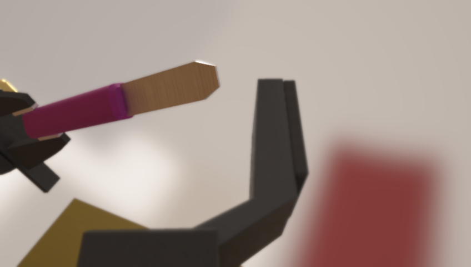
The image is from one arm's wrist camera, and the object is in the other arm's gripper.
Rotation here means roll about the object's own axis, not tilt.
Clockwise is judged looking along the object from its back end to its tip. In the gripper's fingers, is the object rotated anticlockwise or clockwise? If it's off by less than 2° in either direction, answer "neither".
anticlockwise
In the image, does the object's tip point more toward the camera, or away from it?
toward
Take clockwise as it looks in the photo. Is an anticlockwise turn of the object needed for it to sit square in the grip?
yes
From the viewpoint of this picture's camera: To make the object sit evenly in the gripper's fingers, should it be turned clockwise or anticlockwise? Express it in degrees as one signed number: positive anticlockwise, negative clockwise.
+32
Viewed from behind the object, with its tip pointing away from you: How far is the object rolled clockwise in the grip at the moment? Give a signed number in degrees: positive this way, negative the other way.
-32
